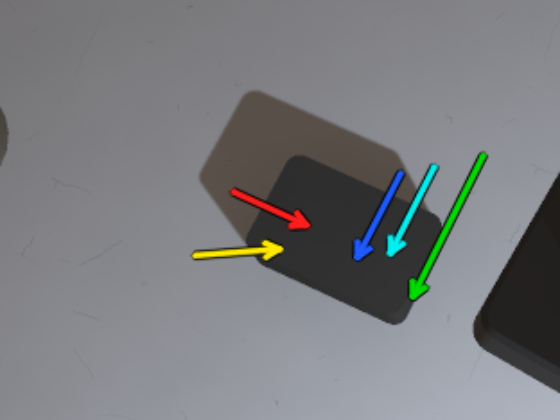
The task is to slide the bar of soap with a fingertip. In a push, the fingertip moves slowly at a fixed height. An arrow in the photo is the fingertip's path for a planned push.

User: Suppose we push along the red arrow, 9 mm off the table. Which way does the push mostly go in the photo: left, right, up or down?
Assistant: right

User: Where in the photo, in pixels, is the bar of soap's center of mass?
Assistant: (346, 240)

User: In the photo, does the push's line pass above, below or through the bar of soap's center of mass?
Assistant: Through it

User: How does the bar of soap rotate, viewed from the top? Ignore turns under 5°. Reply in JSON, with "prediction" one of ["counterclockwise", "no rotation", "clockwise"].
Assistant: {"prediction": "no rotation"}
